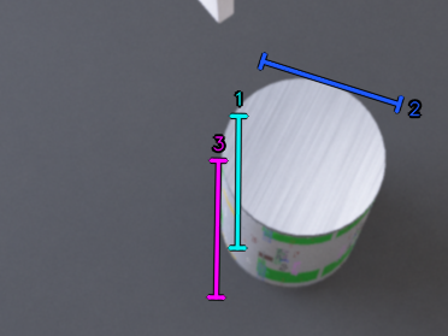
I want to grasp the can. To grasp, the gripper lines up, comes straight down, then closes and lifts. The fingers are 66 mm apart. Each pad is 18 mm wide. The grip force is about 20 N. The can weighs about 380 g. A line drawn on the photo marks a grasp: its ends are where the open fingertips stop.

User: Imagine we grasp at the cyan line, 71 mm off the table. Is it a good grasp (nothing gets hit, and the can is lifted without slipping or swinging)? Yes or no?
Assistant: No
